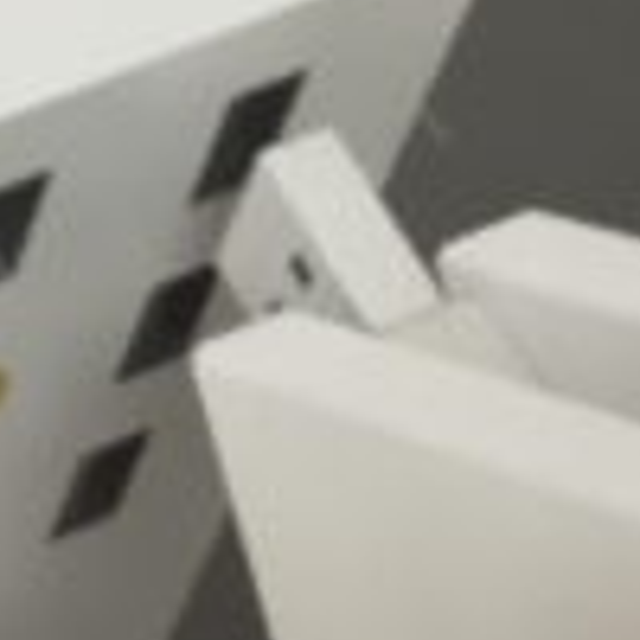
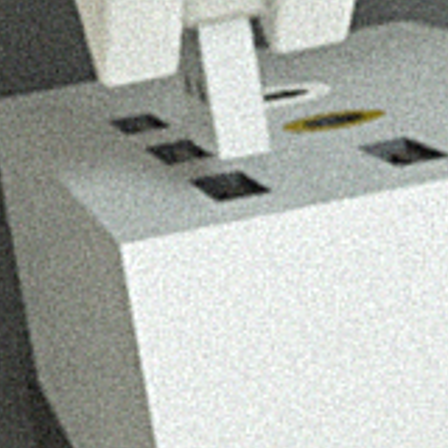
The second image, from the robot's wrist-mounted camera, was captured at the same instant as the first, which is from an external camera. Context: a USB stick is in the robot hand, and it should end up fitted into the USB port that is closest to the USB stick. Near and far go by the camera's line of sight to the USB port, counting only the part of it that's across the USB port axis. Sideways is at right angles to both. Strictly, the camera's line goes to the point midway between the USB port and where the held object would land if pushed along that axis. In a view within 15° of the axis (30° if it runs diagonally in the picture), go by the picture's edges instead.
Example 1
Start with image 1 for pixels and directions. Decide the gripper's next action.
Shift the USB stick 0.5 mm away from the camera. Then slide it straight in.

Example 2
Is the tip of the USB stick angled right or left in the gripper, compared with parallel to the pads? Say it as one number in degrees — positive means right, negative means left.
0

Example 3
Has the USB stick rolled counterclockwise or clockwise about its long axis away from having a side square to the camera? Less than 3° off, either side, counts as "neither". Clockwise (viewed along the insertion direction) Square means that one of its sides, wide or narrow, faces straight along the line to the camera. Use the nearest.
clockwise
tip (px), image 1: (270, 191)
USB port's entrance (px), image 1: (246, 139)
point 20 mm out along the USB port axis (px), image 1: (446, 450)
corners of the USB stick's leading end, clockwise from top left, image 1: (258, 151), (330, 122), (282, 230), (211, 259)
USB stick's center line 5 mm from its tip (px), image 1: (319, 268)
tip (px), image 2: (230, 147)
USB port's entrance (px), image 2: (228, 186)
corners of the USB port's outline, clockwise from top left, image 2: (186, 180), (239, 169), (274, 192), (217, 203)
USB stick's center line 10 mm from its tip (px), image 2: (210, 36)
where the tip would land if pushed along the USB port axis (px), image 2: (236, 185)
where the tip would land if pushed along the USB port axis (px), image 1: (237, 140)
